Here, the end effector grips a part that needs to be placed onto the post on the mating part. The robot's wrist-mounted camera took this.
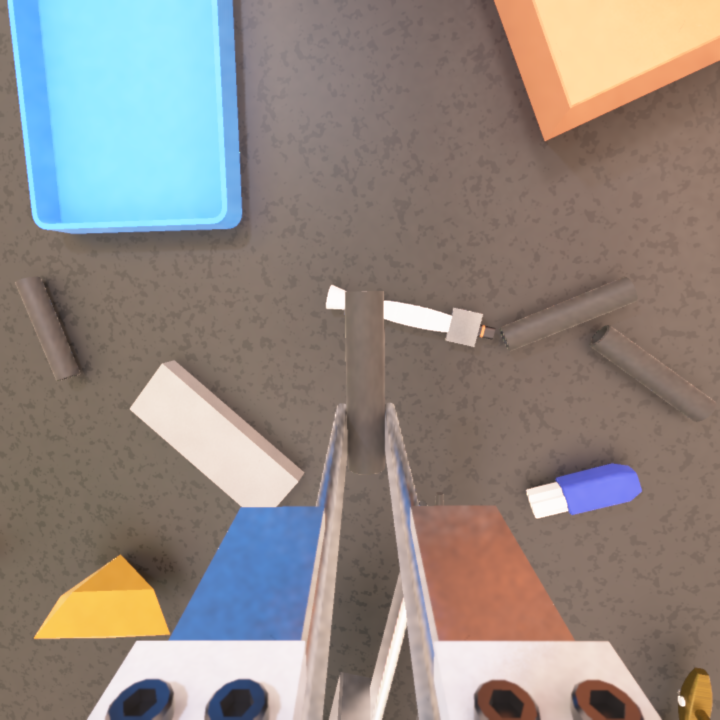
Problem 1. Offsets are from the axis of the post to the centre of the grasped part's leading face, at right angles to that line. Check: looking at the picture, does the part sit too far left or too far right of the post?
Too far left
